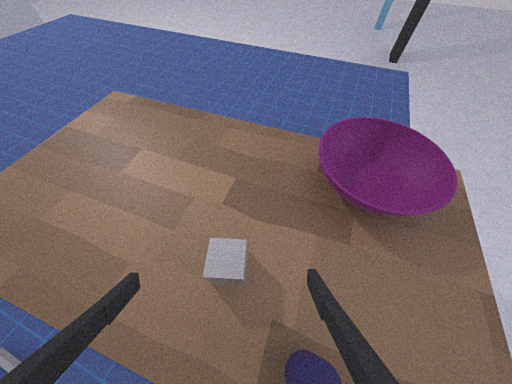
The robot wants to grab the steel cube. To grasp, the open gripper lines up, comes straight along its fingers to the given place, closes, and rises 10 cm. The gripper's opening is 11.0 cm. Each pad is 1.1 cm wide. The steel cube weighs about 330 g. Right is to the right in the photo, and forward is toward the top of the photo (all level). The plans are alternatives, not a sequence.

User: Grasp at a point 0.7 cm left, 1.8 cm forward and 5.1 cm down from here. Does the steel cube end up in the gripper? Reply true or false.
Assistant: true

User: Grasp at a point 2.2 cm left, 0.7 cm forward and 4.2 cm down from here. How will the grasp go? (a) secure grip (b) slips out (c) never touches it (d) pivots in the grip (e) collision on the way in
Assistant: b

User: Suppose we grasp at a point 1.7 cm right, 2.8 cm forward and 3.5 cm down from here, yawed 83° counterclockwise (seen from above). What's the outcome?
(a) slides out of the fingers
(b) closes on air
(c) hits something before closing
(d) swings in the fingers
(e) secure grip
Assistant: b

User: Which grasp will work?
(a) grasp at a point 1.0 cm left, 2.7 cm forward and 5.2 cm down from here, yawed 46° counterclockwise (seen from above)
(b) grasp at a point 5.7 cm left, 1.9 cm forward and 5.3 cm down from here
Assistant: (a)

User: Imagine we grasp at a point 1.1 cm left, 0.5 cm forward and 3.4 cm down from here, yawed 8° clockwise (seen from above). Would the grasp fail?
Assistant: Yes.
